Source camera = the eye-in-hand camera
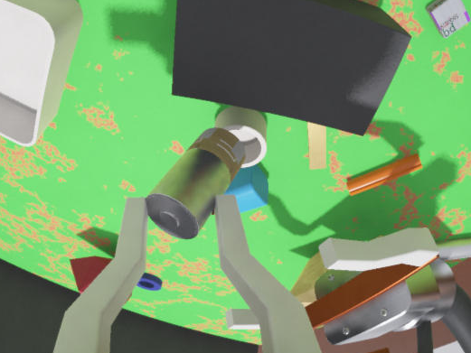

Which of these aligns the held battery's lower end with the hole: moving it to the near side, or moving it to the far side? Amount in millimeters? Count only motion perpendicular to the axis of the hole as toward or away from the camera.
Far side, 16.6 mm

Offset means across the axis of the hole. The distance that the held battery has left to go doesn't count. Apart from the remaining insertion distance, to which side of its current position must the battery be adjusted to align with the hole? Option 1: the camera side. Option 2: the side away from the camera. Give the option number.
2
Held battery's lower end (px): (221, 149)
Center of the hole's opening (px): (238, 147)
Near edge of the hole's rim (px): (241, 130)
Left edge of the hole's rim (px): (215, 144)
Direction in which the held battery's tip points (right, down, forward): [0.48, -0.63, 0.61]
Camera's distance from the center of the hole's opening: 18.5 cm
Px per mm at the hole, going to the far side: 1.3
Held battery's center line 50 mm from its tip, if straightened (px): (207, 232)
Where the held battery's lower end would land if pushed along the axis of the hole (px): (226, 123)
